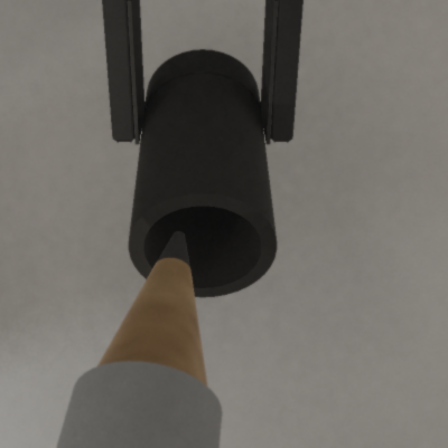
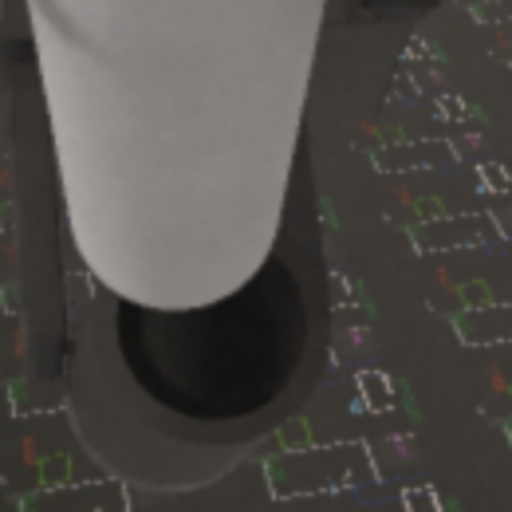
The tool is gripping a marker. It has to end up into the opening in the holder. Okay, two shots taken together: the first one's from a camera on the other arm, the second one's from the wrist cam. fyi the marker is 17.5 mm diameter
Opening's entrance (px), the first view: (202, 249)
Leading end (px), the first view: (179, 235)
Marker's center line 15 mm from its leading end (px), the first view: (163, 316)
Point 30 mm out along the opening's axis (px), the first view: (202, 430)
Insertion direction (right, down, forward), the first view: [0.00, -0.63, 0.78]
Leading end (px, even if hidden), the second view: (174, 268)
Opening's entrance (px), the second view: (212, 323)
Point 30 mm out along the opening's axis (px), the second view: (256, 260)
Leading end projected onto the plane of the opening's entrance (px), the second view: (171, 273)
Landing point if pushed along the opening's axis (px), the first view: (179, 225)

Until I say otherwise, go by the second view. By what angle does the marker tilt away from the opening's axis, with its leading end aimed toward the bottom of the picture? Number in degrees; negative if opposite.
-1

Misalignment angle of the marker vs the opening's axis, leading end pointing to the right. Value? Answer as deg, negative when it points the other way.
6

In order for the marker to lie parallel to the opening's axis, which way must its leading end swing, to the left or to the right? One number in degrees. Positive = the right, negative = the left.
-6

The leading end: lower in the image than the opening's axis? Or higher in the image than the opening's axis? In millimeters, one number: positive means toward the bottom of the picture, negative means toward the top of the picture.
-4.8

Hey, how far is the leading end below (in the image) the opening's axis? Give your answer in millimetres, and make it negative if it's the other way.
-4.8

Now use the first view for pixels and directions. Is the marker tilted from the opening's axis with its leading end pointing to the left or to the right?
Right

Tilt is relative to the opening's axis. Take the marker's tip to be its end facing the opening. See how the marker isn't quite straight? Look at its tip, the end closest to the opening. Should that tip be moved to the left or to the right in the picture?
Left
